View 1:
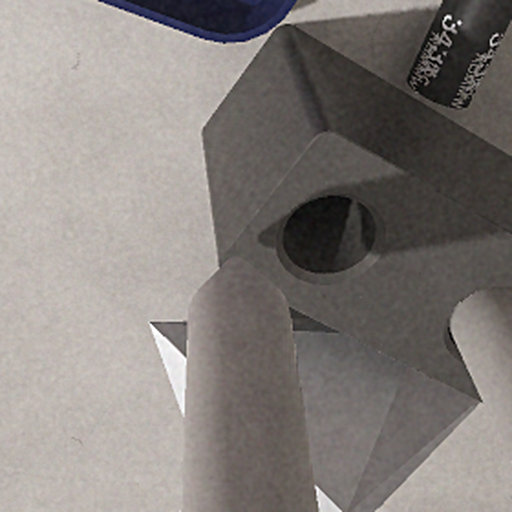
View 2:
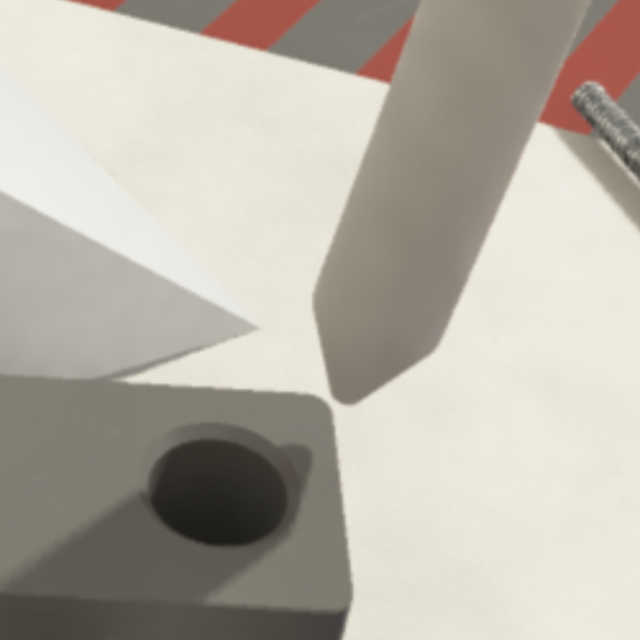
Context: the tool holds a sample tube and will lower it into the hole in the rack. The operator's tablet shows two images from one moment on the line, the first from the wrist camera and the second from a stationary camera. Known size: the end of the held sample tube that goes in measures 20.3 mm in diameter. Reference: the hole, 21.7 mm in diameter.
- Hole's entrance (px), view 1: [330, 240]
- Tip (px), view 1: [236, 266]
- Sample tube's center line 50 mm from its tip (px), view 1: [245, 429]
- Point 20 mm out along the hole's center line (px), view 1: [349, 297]
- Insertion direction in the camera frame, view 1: [-0.04, -0.43, 0.90]
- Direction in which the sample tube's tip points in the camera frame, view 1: [0.03, -0.34, 0.94]
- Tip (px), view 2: [345, 393]
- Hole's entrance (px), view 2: [218, 483]
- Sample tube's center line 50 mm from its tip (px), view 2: [439, 161]
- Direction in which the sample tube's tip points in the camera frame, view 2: [-0.16, 0.74, 0.66]
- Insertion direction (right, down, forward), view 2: [-0.05, 0.77, 0.63]
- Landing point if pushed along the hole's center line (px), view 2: [336, 433]
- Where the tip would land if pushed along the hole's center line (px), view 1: [232, 241]

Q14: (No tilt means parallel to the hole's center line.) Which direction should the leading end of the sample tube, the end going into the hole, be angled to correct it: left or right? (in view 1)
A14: left

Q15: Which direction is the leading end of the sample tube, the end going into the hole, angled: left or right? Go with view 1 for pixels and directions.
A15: right

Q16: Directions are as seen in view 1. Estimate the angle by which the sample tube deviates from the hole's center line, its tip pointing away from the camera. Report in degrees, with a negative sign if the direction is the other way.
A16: 6.2

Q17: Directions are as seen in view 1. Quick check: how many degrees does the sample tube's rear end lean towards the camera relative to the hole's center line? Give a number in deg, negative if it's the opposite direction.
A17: 6.2

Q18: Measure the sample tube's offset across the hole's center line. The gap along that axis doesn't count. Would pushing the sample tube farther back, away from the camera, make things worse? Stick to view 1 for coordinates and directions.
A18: No

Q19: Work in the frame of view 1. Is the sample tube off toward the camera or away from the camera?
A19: toward the camera

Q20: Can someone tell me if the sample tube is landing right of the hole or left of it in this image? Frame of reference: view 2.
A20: It's landing right of it.

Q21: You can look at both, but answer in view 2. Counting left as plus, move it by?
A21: 16 mm
